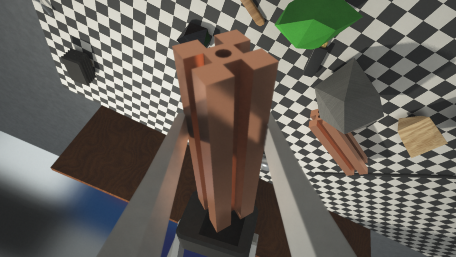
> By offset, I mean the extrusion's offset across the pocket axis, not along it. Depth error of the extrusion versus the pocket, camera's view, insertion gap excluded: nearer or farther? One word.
farther

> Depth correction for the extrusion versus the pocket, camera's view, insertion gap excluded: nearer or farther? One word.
nearer

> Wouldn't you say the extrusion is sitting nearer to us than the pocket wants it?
No

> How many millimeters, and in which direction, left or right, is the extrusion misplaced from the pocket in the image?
1.3 mm, right

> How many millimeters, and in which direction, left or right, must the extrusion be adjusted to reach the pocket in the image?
1.3 mm, left

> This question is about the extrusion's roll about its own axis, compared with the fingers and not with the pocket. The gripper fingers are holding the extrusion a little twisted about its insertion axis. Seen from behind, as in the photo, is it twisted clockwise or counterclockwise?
Counterclockwise

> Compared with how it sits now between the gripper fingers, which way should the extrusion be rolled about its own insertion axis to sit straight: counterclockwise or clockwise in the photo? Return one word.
clockwise

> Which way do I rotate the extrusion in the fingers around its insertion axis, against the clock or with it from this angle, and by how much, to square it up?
With the clock, 29°
